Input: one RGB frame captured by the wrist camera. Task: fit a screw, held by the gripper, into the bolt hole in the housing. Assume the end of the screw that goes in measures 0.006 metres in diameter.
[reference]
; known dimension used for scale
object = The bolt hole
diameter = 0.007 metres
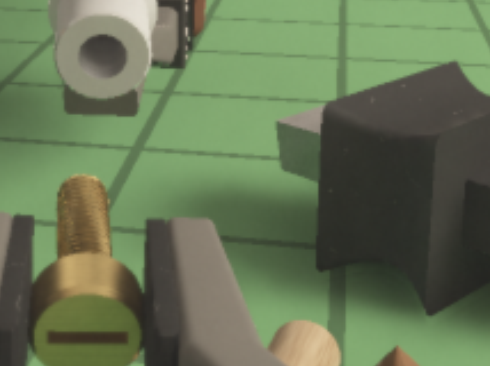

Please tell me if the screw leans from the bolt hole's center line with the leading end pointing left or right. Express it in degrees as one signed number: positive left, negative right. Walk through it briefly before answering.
Leading end at (82, 195)
20 mm back along its center line: (86, 305)
If it were straight, that would be at (79, 304)
The difference has a component of 7.2 px right
At about 10.08 px/mm, that's 7.2 / 10.08 = 0.7 mm
Its back end leans asin(0.7 / 20) = 2° that way, so its leading end points left
Final answer: 2

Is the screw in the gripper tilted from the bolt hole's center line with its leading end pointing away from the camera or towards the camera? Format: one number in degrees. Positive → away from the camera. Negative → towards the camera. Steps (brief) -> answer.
Leading end at (82, 195)
20 mm back along its center line: (86, 305)
If it were straight, that would be at (79, 304)
The difference has a component of 1.0 px away from the camera
At about 8.24 px/mm, that's 1.0 / 8.24 = 0.1 mm
Its back end leans asin(0.1 / 20) = 0° that way
Final answer: 0

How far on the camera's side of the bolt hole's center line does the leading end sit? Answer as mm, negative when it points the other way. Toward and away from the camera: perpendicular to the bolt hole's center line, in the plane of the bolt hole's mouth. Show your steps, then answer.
Leading end at (82, 195), bolt hole at (102, 56)
Gap along the axis ≈ 33.0 mm
Pushed straight in, it lands at (85, 69)
Its miss has a component of 12.8 px away from the camera
Scale that way ≈ 6.33 px/mm
Offset = 12.8 / 6.33 = 2.0 mm
Final answer: -2.0

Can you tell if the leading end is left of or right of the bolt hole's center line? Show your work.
Leading end at (82, 195), bolt hole at (102, 56)
Gap along the axis ≈ 33.0 mm
Pushed straight in, it lands at (85, 69)
Its miss has a component of 16.6 px left
Scale that way ≈ 7.03 px/mm
Offset = 16.6 / 7.03 = 2.4 mm
Final answer: left
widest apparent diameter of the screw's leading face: 50 px
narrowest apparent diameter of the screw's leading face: 43 px
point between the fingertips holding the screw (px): (88, 267)
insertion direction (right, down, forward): [0.01, -0.39, 0.92]
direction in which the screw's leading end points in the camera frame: [-0.03, -0.39, 0.92]
